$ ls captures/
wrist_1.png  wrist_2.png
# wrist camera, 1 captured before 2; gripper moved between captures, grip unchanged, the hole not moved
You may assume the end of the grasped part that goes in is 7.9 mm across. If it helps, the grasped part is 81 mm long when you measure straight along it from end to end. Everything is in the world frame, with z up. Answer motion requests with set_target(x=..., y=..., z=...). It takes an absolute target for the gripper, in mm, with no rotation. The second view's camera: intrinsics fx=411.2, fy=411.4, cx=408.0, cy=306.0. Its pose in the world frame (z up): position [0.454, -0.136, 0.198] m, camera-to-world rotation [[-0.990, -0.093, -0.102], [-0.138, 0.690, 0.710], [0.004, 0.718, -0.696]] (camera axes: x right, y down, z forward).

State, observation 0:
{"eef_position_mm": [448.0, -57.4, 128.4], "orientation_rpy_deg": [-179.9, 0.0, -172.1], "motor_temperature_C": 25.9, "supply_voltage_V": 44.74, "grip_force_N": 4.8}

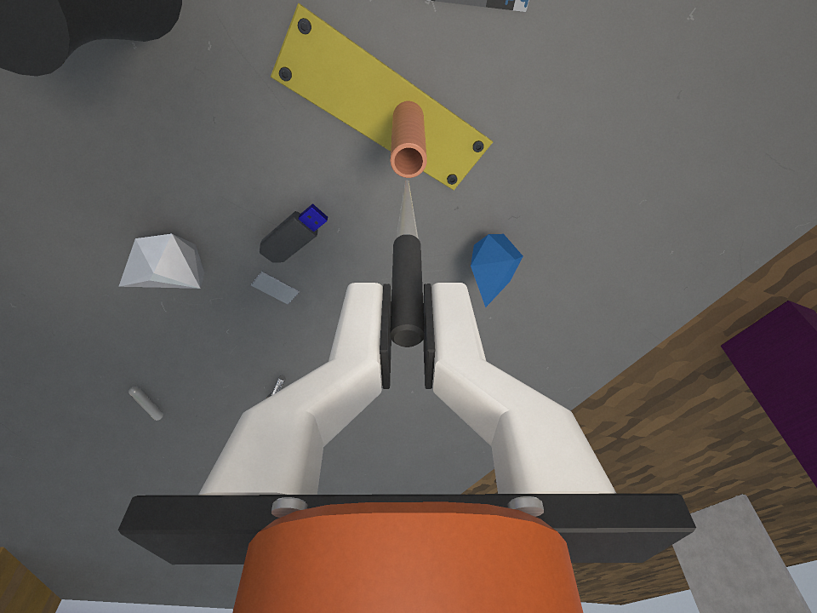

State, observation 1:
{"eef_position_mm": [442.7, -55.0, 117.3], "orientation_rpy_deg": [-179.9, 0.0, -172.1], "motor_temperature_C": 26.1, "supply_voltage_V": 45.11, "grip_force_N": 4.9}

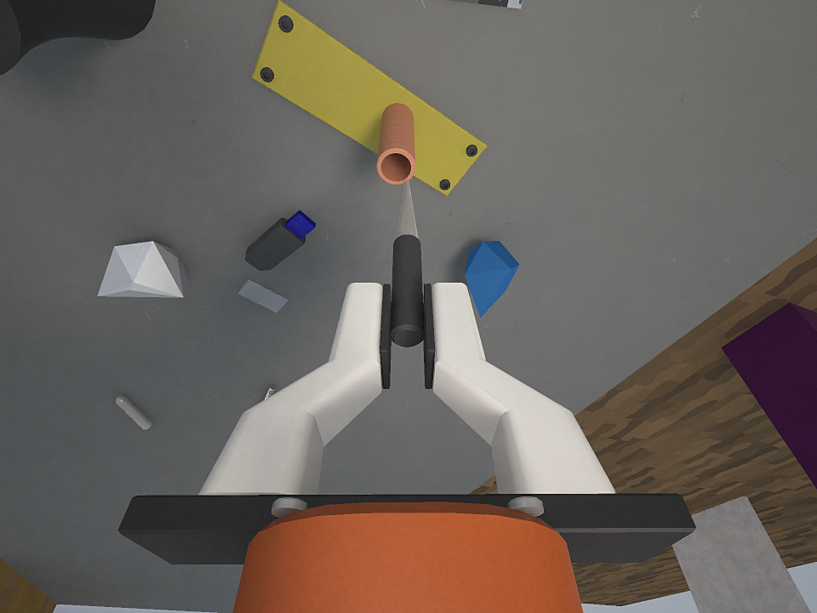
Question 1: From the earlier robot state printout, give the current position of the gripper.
[442.7, -55.0, 117.3]

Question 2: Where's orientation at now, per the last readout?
[-179.9, 0.0, -172.1]
